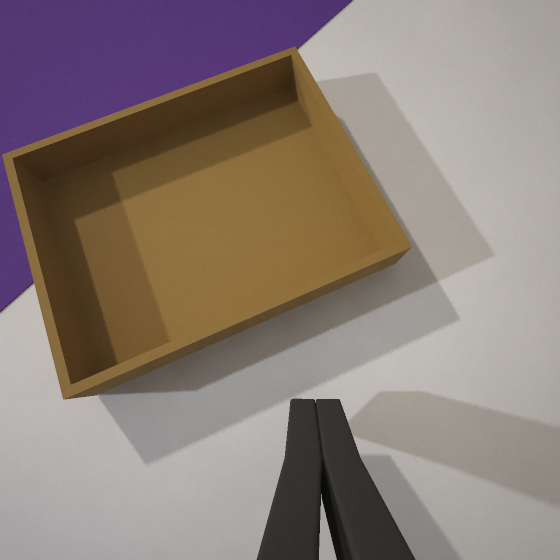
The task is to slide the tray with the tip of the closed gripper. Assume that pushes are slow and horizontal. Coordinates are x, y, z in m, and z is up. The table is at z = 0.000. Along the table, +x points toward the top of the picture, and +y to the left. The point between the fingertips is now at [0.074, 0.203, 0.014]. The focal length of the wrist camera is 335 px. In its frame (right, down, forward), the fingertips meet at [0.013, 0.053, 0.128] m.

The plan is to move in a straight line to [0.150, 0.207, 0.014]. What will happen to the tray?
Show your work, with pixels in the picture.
The push goes from [314, 418] to [302, 233].
In the picture, it goes mostly up.
The center of mass is at [204, 214]. Projected to the push's height, it's at [200, 207].
The push's line passes right of the center of mass.
Pushing up, right of the center of mass, turns it counterclockwise.
Answer: It slides, and turns counterclockwise by about 20° (seen from above).

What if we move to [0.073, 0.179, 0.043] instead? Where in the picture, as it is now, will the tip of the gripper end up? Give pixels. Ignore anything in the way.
[403, 434]

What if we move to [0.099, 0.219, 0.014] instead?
[274, 352]

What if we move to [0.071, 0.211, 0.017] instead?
[295, 427]
